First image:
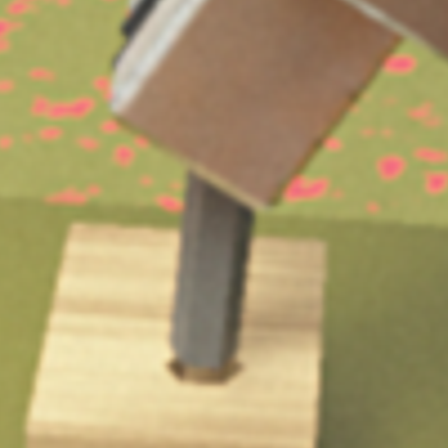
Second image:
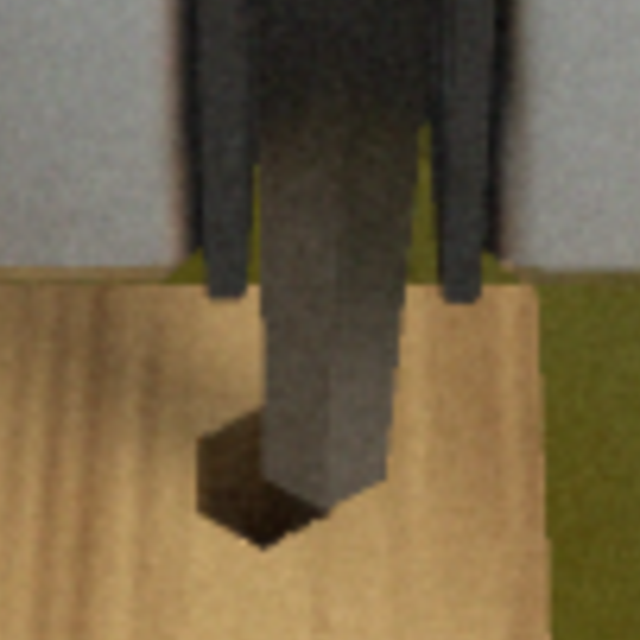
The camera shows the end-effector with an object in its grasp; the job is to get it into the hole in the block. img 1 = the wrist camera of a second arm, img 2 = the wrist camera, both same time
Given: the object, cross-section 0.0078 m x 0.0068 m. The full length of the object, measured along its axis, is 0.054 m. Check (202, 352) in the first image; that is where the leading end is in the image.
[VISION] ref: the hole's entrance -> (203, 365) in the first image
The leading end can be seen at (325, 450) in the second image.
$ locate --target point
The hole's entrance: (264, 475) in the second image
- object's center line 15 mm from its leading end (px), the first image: (216, 234)
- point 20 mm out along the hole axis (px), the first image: (211, 207)
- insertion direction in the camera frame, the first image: [-0.03, 0.87, 0.50]
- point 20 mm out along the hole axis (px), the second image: (251, 312)
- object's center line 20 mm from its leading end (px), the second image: (333, 253)
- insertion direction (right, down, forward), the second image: [-0.01, 0.37, 0.93]
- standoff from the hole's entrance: 0.39 cm
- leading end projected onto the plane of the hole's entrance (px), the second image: (325, 477)
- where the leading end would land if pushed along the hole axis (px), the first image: (201, 381)
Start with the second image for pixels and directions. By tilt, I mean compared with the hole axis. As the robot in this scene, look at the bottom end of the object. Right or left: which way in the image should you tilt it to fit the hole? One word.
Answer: right
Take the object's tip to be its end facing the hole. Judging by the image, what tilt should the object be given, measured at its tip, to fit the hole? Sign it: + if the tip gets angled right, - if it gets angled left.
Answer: 1.6°
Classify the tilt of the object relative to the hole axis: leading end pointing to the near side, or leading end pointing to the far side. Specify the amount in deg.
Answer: 3.3° to the near side
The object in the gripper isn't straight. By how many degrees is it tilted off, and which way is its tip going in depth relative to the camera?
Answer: 3.3°, tip toward the camera
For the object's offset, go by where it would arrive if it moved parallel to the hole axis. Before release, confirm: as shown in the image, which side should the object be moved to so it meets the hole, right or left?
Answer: Left
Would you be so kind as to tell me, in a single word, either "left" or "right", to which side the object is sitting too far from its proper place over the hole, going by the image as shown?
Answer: right
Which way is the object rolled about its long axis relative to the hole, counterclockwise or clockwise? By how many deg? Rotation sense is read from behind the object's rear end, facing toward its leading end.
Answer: 0.0°
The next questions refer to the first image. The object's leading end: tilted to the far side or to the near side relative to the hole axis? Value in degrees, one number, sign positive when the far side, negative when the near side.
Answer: 1.5
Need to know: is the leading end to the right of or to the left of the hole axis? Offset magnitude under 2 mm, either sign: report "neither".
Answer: neither
